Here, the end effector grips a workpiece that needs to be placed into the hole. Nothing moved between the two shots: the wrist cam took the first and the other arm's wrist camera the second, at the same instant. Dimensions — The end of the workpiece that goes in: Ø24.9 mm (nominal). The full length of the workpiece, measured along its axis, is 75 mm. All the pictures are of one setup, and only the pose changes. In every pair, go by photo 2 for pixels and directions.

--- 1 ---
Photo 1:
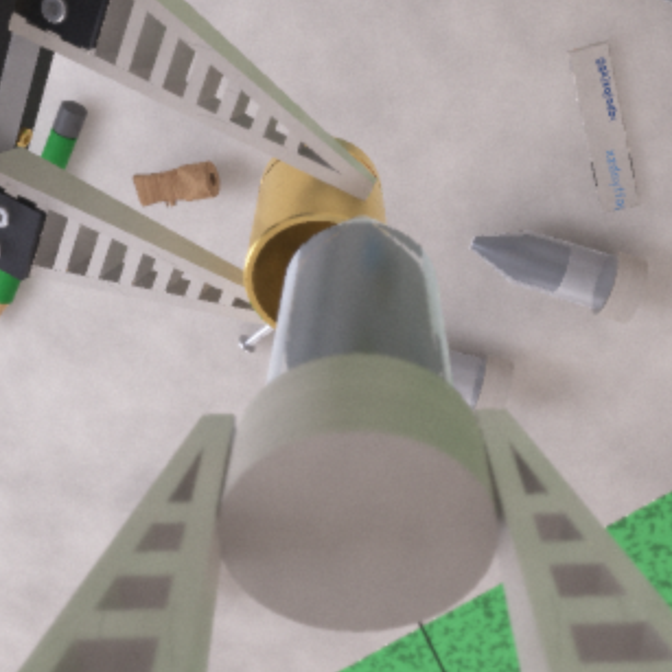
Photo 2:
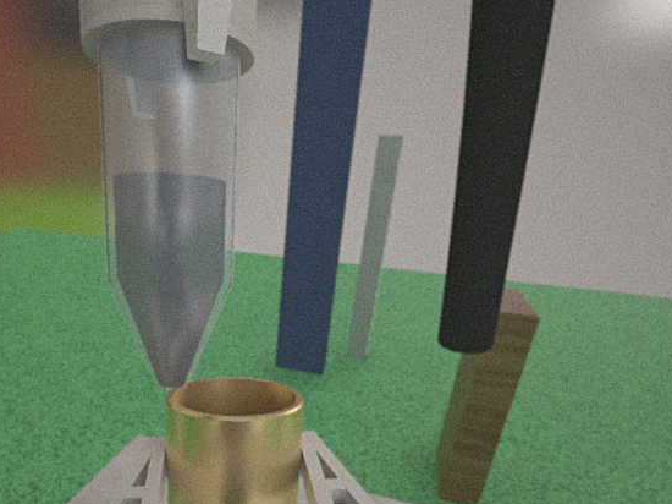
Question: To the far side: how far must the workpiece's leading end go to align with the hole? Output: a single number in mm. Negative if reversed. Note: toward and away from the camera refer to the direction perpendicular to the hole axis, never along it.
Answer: -3.5
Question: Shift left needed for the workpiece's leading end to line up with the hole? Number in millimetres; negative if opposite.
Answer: -13.4
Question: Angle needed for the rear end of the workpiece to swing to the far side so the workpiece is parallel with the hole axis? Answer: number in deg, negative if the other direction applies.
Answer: 2
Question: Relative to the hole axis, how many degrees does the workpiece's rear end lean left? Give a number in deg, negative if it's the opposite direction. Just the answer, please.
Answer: -1

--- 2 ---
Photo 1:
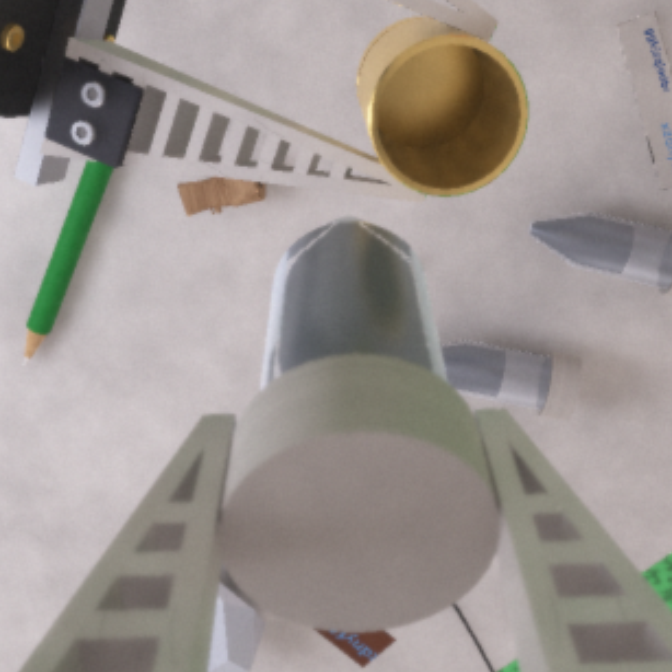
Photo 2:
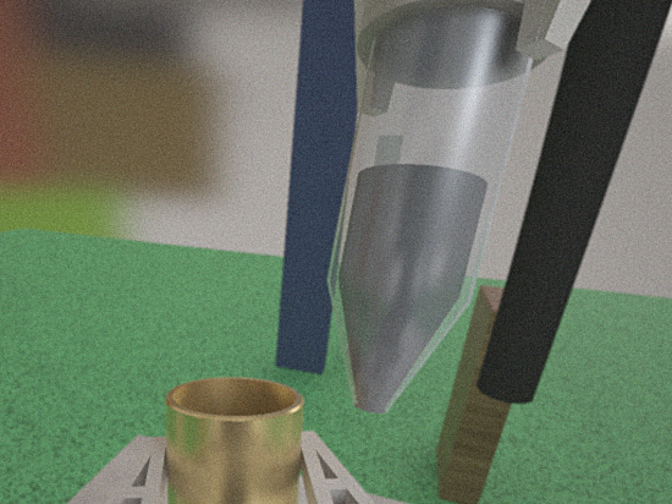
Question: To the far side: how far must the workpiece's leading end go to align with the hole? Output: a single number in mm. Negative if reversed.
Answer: 4.6
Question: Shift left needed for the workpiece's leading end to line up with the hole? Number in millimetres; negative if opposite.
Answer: 26.9
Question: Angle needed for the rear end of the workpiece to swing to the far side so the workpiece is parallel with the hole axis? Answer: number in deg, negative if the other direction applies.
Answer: -3
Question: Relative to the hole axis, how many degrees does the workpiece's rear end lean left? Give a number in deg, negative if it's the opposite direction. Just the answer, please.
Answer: -7

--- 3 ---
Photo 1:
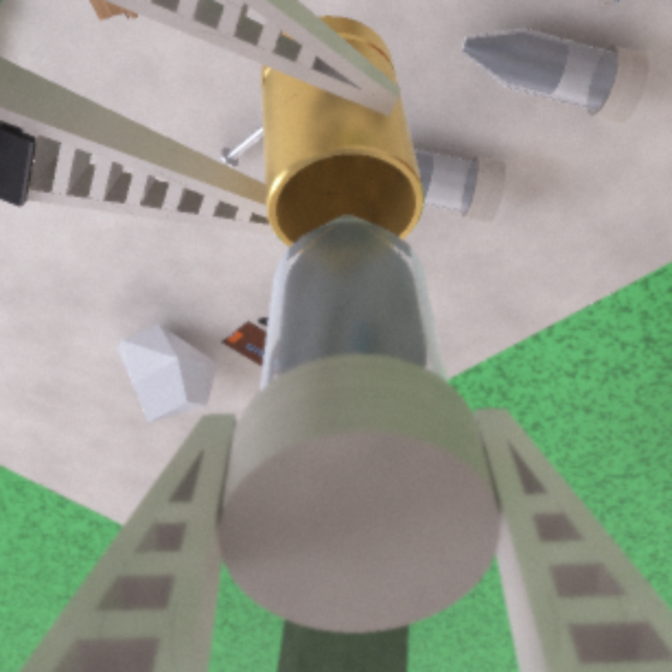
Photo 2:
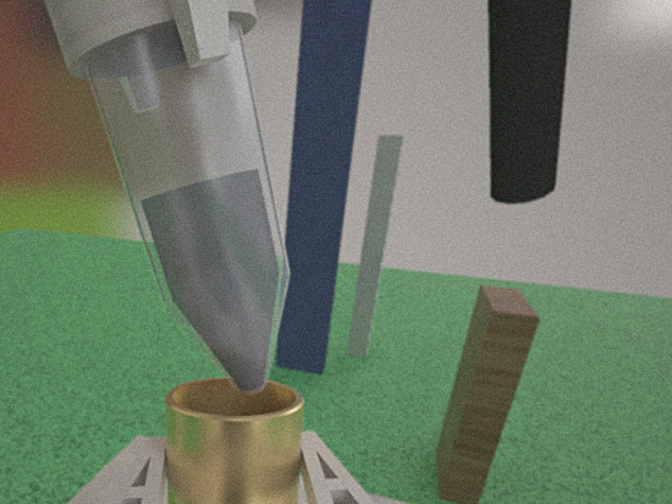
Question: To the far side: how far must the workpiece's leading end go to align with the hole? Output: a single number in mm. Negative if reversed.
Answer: -1.9
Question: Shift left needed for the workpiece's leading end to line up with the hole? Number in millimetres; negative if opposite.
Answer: 3.7
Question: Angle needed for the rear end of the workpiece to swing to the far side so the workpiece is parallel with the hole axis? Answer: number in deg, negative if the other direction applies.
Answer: 12
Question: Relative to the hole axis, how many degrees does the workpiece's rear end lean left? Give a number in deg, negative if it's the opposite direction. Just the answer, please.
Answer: 15
